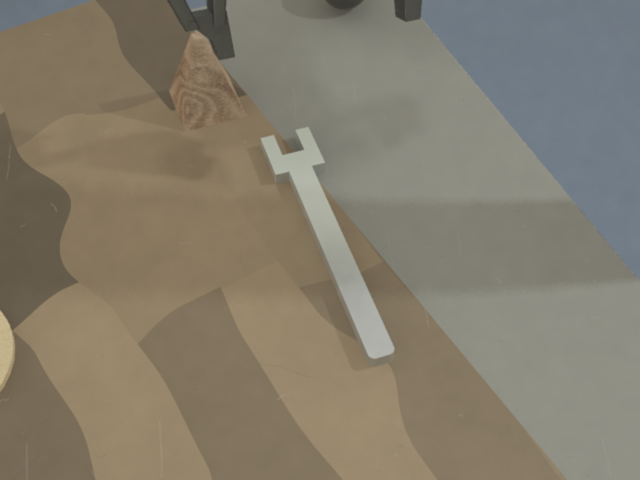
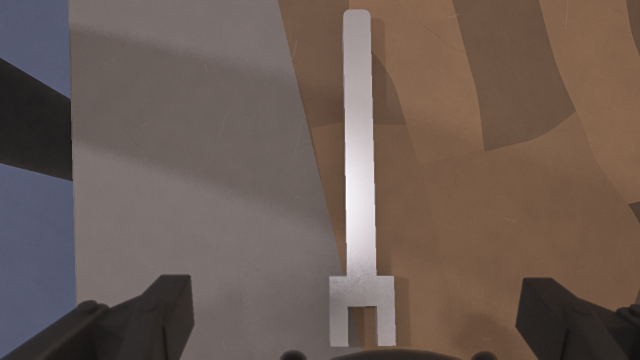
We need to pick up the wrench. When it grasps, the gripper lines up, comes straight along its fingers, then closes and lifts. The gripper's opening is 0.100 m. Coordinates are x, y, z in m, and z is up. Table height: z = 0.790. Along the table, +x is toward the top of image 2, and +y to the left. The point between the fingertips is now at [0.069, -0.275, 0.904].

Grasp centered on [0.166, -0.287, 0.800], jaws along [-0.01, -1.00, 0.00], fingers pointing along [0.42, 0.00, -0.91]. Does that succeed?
Yes.
